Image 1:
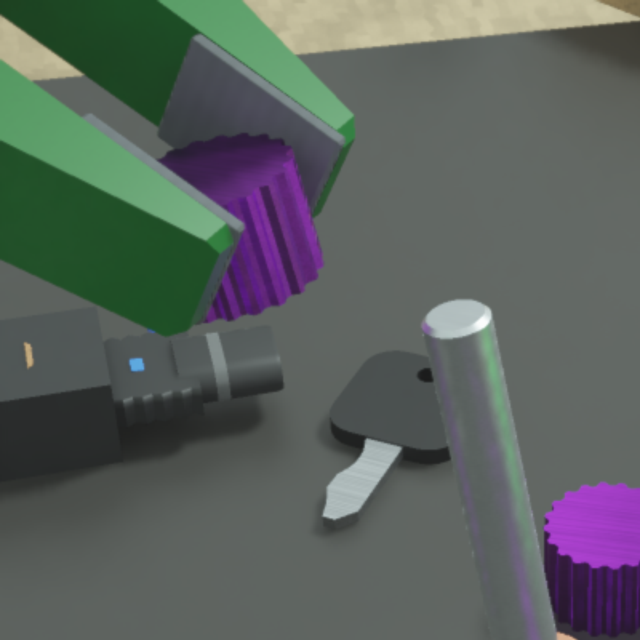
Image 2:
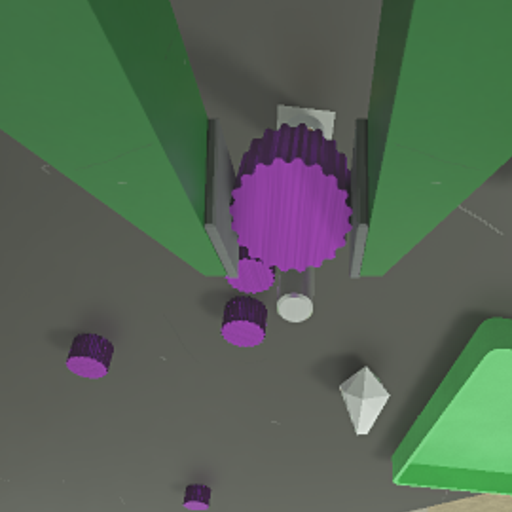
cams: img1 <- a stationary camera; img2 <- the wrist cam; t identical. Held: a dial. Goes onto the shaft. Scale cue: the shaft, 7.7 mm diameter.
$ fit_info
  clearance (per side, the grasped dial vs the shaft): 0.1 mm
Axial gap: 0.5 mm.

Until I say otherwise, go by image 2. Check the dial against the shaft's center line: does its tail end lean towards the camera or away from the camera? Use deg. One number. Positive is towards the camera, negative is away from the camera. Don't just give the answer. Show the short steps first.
Leading end at (295, 180)
10 mm back along its center line: (291, 207)
If it were straight, that would be at (293, 209)
The difference has a component of 1.9 px towards the camera
At about 5.77 px/mm, that's 1.9 / 5.77 = 0.3 mm
Its tail end leans asin(0.3 / 10) = 2° that way, so its leading end points away from the camera
=> 2
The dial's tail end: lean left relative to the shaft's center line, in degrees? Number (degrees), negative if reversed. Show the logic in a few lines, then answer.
Leading end at (295, 180)
10 mm back along its center line: (291, 207)
If it were straight, that would be at (293, 209)
The difference has a component of 1.3 px left
At about 6.35 px/mm, that's 1.3 / 6.35 = 0.2 mm
Its tail end leans asin(0.2 / 10) = 1° that way, so its leading end points right
=> 1
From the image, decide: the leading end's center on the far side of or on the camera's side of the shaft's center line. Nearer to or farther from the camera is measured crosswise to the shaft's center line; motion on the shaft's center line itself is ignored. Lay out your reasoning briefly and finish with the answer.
Image 2: leading end at (295, 180), shaft at (294, 309)
Image 1: leading end at (242, 279), shaft at (455, 314)
Let g be the gap along the axis, d the offset away from image 2's camera, and s the offset to the right in image 2
s ≈ -1.4 mm
In image 2 it looks -21.9 mm out along the axis: 0.63 g + 0.78 d + 0.01 s = -21.9
In image 1 it looks 8.9 mm out along the axis: 0.87 g - 0.31 d + 0.37 s = 8.9
Solving: g = 0.6 mm, d = -28.6 mm
=> Camera's side
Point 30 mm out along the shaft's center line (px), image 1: (400, 59)
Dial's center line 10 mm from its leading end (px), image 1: (217, 201)
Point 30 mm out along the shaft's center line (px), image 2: (288, 420)
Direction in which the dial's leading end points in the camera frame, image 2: [0.02, -0.69, 0.72]
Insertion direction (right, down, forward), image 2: [0.00, -0.72, 0.70]
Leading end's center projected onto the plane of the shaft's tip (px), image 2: (295, 178)
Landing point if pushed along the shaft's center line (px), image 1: (243, 282)
